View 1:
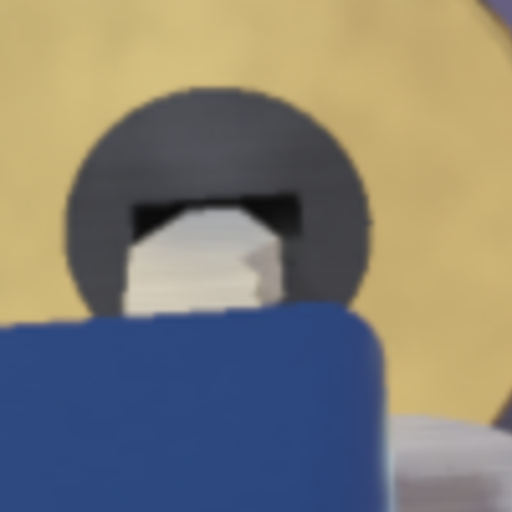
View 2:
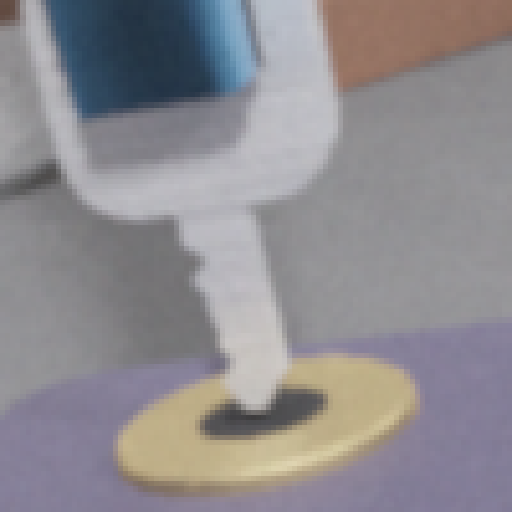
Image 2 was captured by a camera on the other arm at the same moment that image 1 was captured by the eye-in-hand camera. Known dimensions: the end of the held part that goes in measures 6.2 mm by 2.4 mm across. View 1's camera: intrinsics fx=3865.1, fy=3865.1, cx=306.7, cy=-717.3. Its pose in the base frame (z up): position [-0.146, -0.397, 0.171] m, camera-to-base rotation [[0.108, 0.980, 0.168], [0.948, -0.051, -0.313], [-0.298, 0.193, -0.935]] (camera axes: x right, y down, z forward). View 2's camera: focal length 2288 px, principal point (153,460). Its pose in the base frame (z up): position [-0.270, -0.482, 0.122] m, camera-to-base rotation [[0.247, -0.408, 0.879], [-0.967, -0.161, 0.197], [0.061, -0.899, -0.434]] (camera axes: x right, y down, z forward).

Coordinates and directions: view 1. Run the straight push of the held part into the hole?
Yes. It's lined up and straight, so slide it straight in.
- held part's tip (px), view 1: (215,239)
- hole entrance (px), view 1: (217,232)
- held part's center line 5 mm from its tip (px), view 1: (213,295)
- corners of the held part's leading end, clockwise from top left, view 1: (189,212), (237,208), (241,267), (194,270)
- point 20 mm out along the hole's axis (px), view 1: (206,478)
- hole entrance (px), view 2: (262,413)
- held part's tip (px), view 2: (259,404)
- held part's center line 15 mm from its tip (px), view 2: (223,246)
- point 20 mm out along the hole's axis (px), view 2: (212,203)
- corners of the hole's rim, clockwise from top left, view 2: (231,411), (301,403), (293,415), (222,424)
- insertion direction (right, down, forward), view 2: [0.23, 0.91, 0.35]
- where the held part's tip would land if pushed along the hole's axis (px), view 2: (262,414)
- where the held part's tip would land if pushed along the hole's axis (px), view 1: (216,229)
